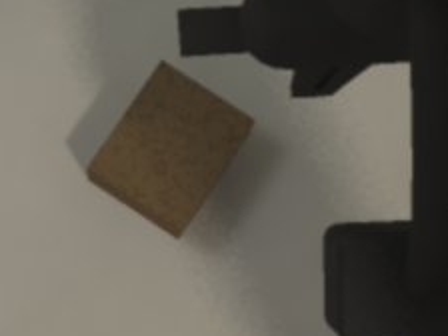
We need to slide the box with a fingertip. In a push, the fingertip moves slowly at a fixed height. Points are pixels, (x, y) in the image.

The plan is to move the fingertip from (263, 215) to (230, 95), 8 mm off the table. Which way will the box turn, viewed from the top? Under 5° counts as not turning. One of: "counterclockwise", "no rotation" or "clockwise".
counterclockwise

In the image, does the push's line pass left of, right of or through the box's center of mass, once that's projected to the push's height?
Right of it

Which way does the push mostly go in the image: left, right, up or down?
up
